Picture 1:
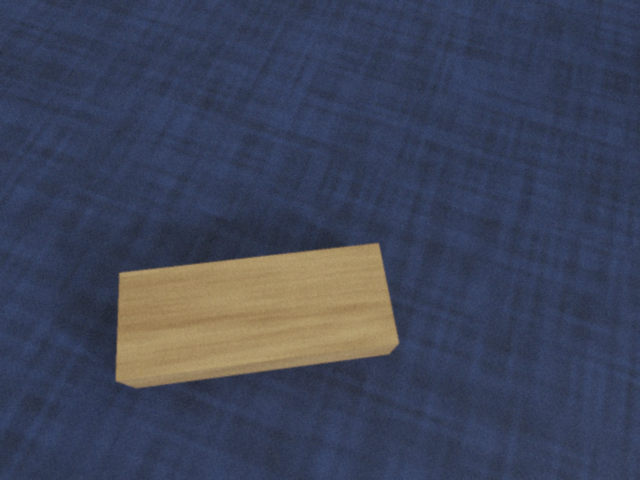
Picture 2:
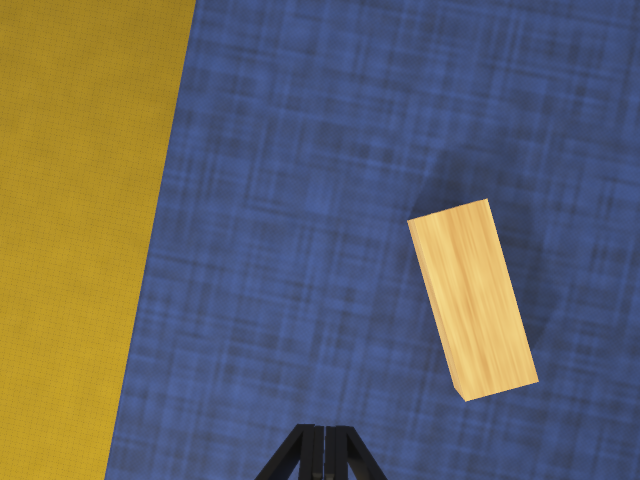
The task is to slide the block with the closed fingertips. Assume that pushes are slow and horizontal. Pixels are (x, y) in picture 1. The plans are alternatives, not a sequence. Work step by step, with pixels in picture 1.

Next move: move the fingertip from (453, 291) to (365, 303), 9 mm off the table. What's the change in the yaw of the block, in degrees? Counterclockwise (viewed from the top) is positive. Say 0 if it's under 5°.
Center of mass: (258, 314)
The line of the push goes through the center of mass.
That leaves almost no lever to turn it.
Answer: 0

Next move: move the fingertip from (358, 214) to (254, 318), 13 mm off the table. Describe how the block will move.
Center of mass: (258, 314)
The line of the push goes through the center of mass.
The fingertip meets that side 50° from head-on, so it slides along it, and the force ends up left of the center of mass.
That turns it clockwise.
Answer: It slides, and turns clockwise by about 25° (seen from above).

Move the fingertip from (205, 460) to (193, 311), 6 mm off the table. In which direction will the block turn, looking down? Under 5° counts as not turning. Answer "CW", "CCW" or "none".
Center of mass: (258, 314)
Looking along the push, its line passes 24 mm left of the center of mass.
Pushing on the left turns it clockwise.
Answer: CW

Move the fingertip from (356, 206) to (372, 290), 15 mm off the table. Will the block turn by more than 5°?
Center of mass: (258, 314)
Looking along the push, its line passes 43 mm left of the center of mass.
Pushing on the left turns it clockwise.
Answer: Yes.
